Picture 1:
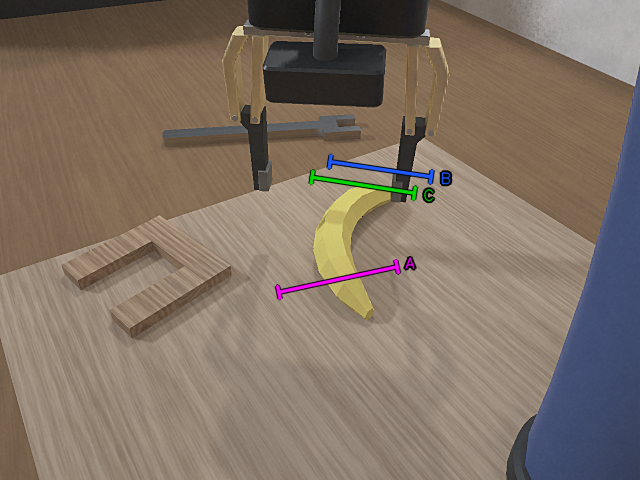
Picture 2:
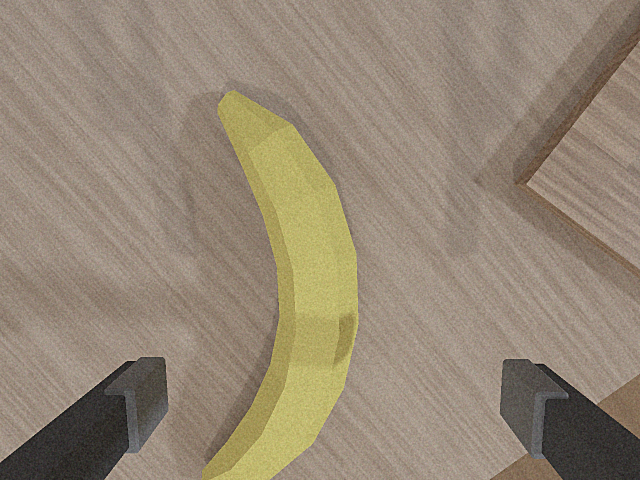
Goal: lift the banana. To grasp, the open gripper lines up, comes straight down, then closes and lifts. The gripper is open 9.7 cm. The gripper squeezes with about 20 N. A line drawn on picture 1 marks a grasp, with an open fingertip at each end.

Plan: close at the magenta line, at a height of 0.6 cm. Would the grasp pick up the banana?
Yes
